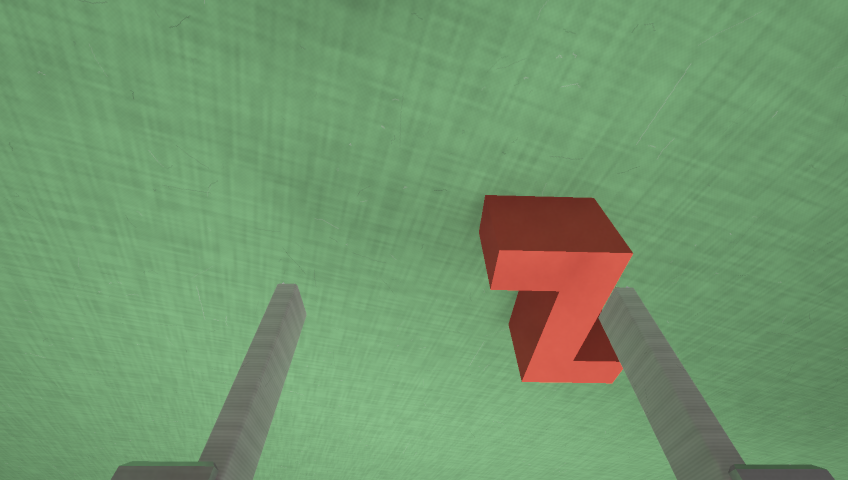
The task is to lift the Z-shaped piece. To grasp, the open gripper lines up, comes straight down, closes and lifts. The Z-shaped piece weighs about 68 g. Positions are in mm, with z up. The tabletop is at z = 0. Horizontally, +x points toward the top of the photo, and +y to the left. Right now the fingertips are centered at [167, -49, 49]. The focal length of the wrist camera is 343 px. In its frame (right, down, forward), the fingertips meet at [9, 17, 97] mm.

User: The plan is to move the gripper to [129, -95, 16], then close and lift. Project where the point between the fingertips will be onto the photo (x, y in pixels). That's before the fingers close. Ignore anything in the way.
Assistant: [553, 298]

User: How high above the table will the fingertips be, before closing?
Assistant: 16 mm

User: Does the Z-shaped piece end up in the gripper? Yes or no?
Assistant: Yes
